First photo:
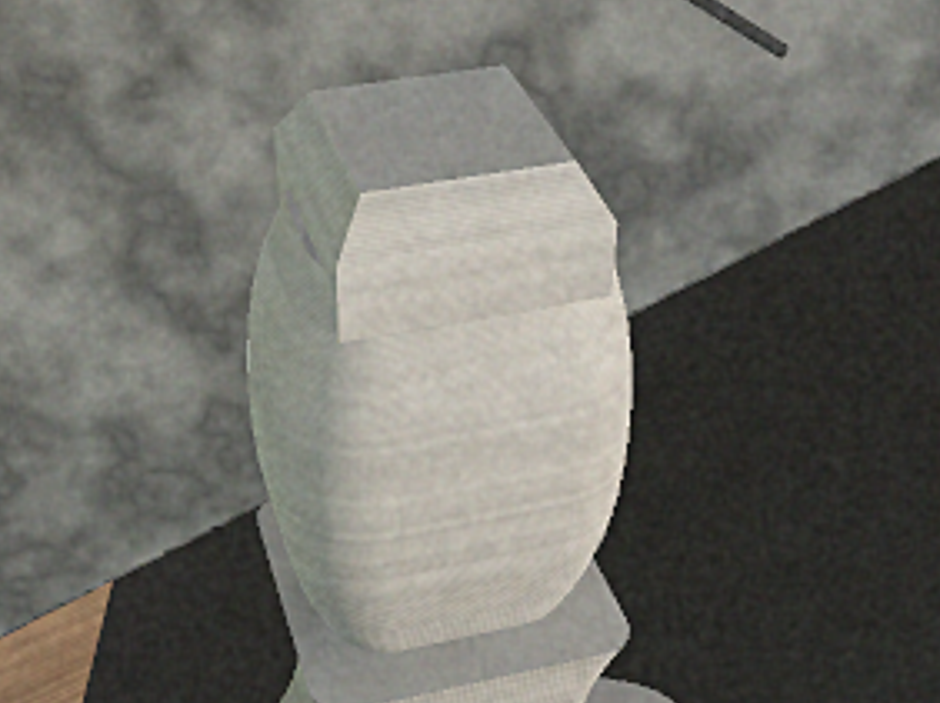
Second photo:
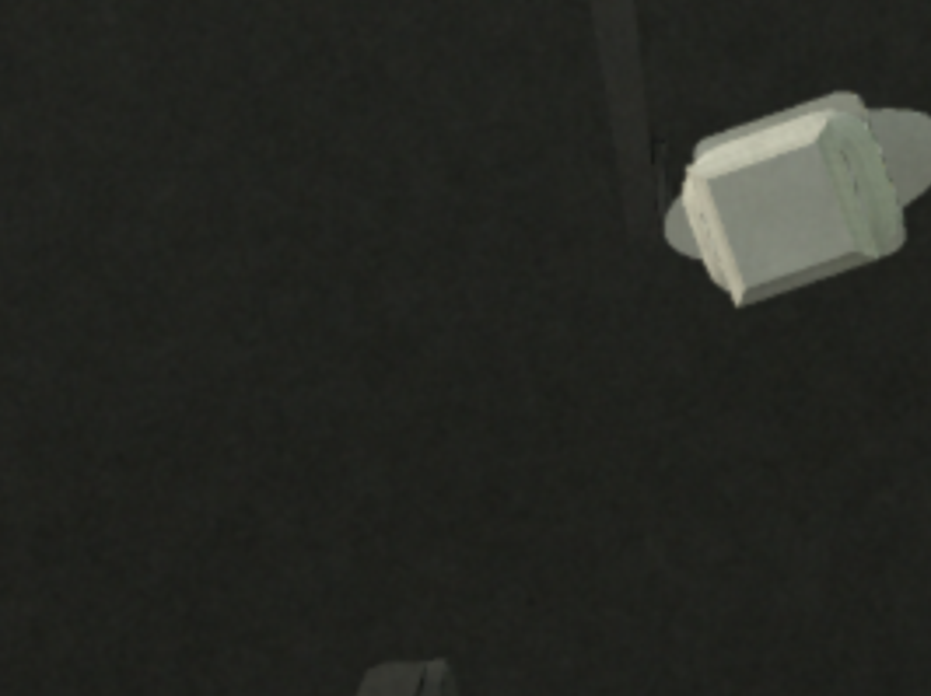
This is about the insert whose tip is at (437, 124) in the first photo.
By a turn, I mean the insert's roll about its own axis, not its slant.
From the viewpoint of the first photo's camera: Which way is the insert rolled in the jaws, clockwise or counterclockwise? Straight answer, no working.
counterclockwise
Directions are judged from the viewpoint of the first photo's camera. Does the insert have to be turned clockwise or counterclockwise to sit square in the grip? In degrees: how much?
15° clockwise
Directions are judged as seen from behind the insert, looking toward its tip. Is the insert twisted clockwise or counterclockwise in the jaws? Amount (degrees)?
15° clockwise
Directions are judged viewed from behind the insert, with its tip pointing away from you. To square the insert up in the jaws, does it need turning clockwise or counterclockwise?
counterclockwise
